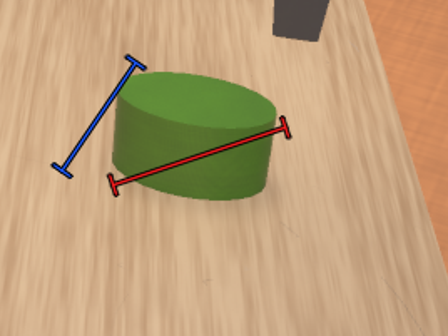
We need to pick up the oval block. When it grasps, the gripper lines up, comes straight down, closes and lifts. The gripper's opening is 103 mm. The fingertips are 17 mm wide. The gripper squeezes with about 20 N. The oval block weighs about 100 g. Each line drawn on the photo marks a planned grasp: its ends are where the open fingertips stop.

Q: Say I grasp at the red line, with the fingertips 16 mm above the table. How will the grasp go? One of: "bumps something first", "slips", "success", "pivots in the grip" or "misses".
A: success
